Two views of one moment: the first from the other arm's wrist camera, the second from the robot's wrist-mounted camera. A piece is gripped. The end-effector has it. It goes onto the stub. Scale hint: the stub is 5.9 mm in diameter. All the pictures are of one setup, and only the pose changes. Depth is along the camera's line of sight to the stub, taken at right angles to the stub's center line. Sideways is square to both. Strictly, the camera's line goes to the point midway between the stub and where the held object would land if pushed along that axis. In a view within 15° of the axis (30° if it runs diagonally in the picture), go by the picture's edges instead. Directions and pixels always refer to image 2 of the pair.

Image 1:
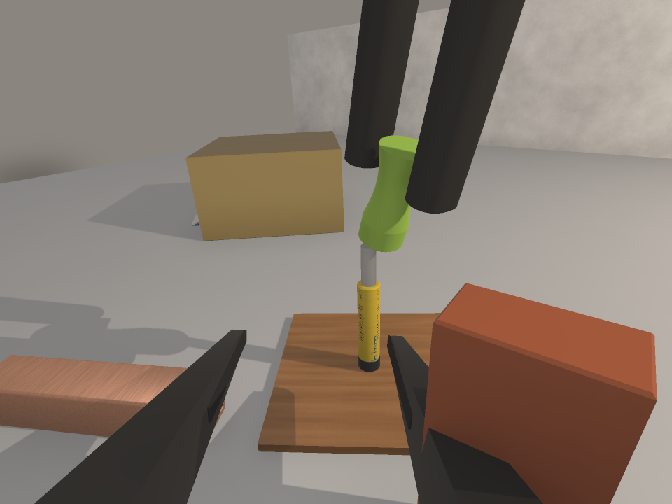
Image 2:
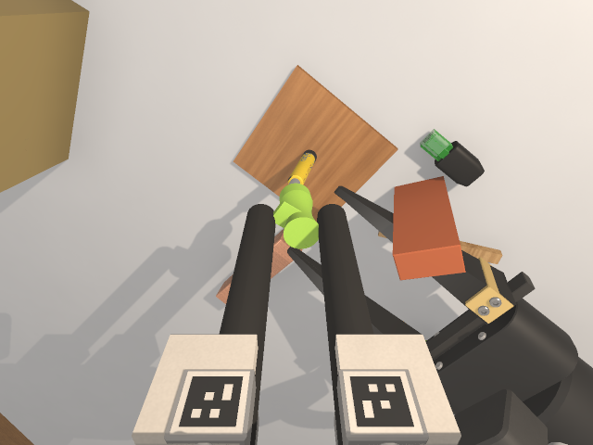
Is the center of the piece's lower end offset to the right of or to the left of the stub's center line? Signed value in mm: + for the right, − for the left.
3.6
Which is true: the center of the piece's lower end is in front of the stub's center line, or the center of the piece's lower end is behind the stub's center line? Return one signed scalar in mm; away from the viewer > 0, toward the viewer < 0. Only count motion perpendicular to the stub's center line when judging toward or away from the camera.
-3.8
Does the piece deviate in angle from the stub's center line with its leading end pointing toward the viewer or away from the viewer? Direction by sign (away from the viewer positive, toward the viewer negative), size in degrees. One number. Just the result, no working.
9
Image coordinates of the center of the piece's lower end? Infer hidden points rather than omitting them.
[294, 197]
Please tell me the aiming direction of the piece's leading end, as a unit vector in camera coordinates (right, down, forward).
[-0.09, -0.52, 0.85]
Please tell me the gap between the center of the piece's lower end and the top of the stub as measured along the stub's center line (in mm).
4.4 mm

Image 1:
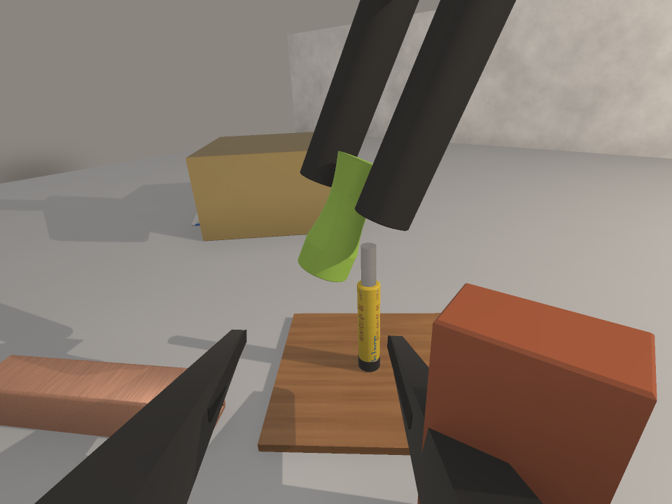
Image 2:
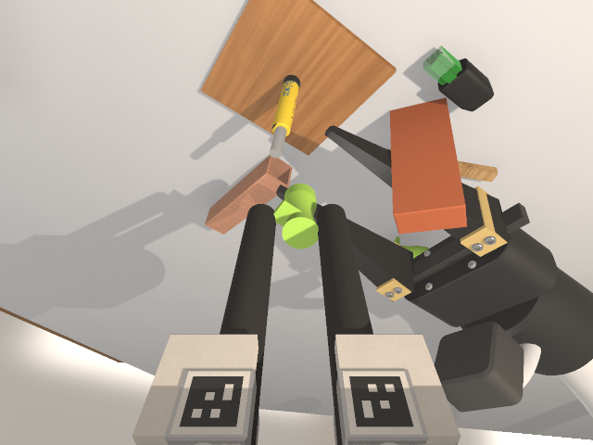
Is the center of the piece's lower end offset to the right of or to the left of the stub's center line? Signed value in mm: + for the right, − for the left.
16.2
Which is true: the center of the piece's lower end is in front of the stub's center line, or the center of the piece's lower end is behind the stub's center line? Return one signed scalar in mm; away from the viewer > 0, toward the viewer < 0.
24.6
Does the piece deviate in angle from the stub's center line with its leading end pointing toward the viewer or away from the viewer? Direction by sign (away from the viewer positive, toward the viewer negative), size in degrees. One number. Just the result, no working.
24
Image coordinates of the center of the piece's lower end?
[300, 197]
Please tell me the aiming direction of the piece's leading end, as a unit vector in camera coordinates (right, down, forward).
[0.00, -0.52, 0.86]
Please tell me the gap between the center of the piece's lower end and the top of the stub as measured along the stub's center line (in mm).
3.5 mm

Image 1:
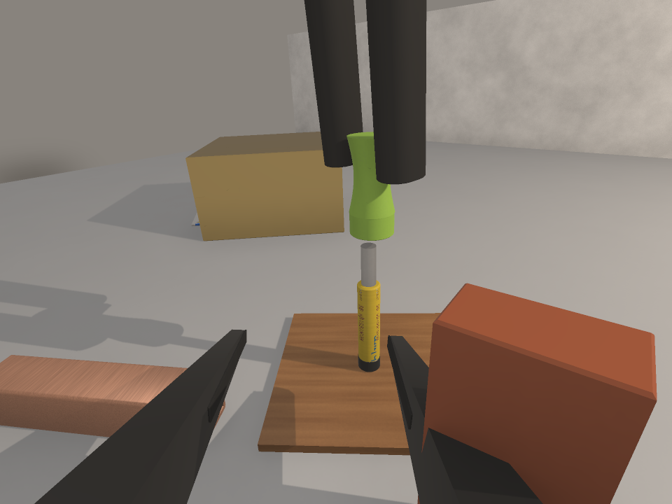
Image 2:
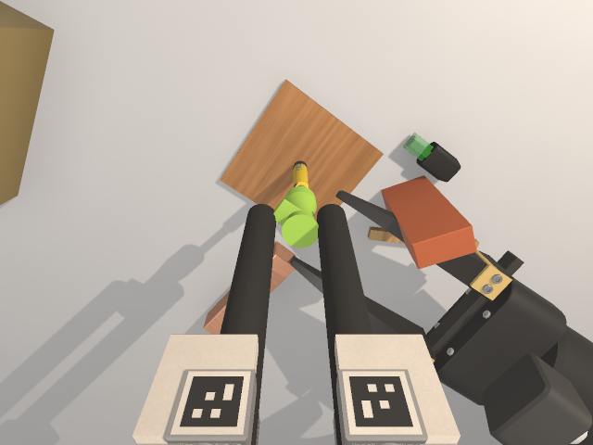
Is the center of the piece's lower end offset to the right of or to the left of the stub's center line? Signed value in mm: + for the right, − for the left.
-0.6
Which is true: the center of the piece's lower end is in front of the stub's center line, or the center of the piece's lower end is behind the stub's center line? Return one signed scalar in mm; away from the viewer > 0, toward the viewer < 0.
-2.2
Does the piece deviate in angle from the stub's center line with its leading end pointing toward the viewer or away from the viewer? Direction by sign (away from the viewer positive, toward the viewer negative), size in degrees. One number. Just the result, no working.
0
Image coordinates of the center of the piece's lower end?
[300, 200]
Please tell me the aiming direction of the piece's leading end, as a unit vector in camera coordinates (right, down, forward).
[0.00, -0.45, 0.89]
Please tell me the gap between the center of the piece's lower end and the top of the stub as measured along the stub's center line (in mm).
4.7 mm

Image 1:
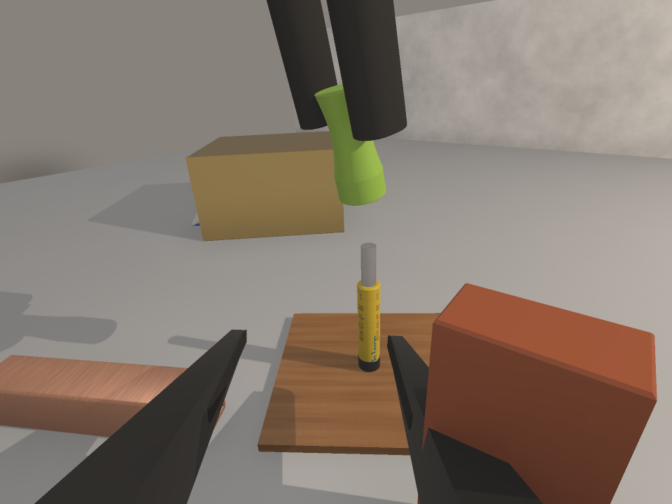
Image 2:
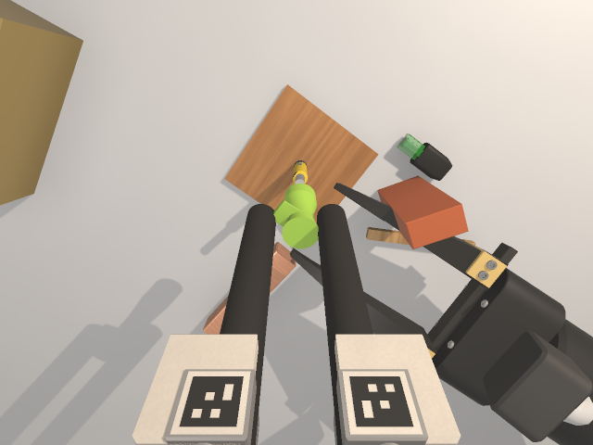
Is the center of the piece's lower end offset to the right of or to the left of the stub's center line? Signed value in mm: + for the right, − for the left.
0.2
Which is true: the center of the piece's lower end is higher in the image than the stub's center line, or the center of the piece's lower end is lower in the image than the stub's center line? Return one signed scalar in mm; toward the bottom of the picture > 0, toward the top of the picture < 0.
2.6
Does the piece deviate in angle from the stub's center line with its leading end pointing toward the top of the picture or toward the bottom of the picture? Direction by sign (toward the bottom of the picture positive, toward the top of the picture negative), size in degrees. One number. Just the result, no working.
-12
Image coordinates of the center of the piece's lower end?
[300, 197]
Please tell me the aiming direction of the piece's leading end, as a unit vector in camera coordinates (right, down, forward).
[0.00, -0.52, 0.86]
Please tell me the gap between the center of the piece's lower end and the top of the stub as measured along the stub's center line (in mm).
20.4 mm

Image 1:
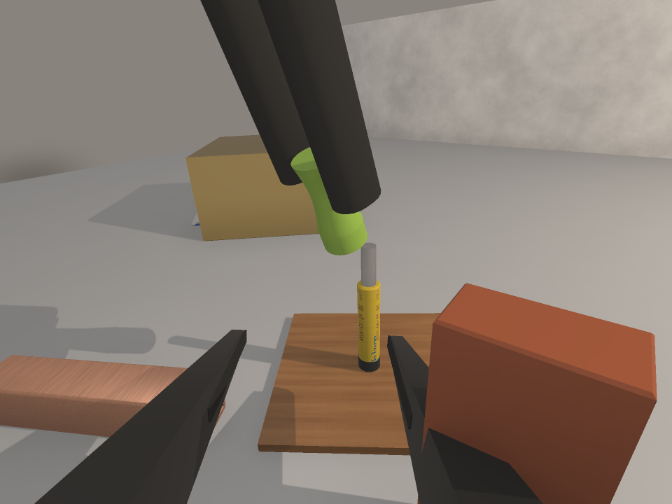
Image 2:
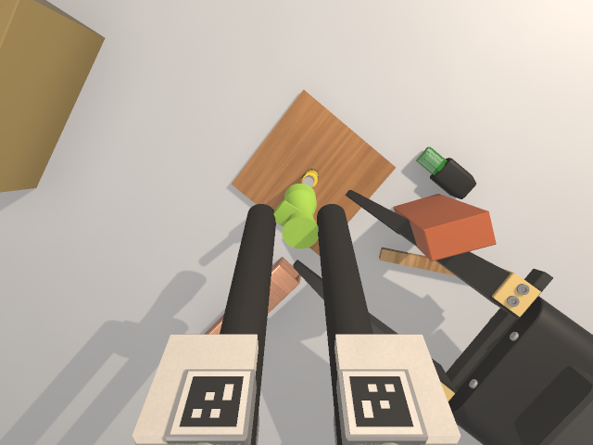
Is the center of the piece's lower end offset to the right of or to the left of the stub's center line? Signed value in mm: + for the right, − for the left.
-4.1
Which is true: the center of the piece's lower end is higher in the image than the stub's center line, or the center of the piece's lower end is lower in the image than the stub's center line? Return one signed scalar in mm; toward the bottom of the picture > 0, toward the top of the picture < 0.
7.5
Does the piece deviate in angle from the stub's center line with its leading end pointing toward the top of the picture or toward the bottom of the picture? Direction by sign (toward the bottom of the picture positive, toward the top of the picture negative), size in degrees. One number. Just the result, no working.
-20
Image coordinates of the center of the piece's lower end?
[300, 197]
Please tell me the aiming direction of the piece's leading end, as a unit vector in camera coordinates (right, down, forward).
[0.00, -0.52, 0.86]
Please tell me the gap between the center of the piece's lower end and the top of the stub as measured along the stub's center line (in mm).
3.0 mm

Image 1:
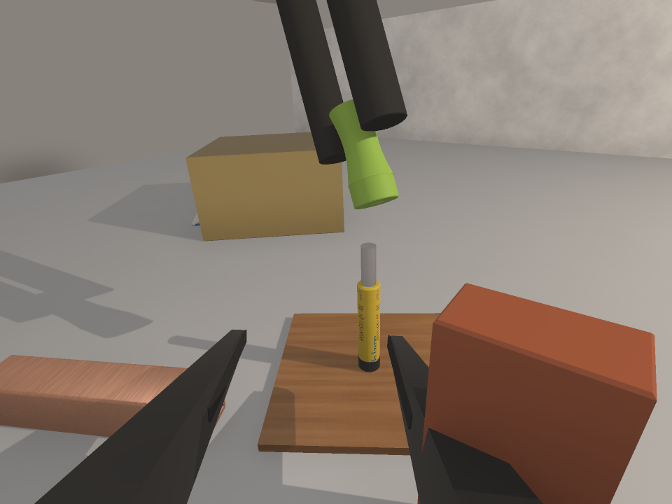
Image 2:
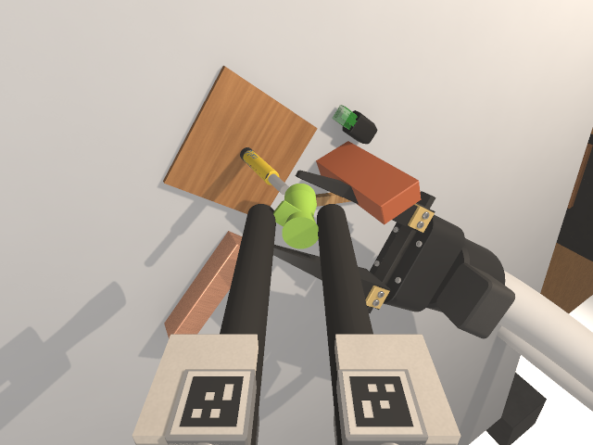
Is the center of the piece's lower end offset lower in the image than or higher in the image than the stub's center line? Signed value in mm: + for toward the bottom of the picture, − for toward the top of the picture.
-2.7
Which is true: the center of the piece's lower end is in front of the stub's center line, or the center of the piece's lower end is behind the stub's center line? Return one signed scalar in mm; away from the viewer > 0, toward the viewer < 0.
-2.0
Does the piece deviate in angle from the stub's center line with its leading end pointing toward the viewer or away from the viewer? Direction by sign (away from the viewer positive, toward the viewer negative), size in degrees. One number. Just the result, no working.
21
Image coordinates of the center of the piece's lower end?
[300, 197]
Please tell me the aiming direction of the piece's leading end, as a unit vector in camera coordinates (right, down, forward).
[0.00, -0.52, 0.86]
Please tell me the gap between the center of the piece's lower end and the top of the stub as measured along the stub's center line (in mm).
16.3 mm
